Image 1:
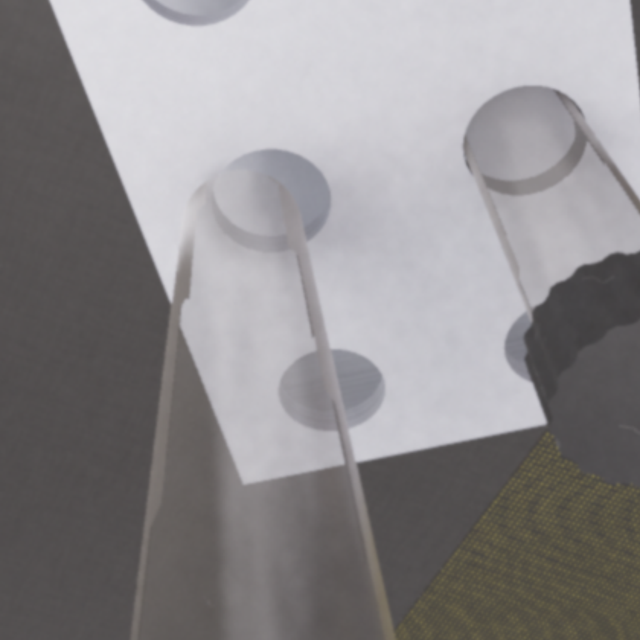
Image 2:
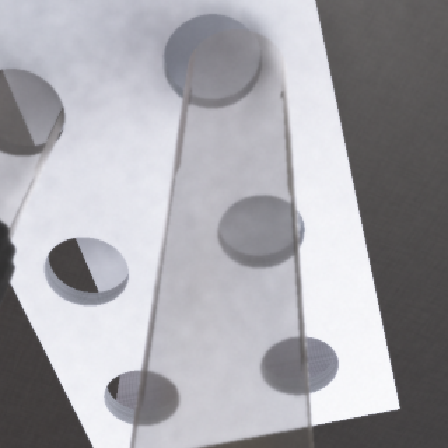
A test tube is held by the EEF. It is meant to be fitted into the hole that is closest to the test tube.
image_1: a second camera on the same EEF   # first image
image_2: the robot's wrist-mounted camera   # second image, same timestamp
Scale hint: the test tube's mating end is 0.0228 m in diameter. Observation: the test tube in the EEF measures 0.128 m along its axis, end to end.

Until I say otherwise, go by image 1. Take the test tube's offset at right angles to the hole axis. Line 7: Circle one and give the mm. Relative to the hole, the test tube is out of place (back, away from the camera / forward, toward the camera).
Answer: Back, away from the camera, 1 mm
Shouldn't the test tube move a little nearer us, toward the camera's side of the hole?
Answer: Yes
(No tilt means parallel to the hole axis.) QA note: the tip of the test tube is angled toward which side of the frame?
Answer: Left
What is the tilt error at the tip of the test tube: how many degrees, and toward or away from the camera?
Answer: 11° away from the camera
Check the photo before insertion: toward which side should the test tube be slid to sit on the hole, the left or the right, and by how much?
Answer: The right, 6 mm
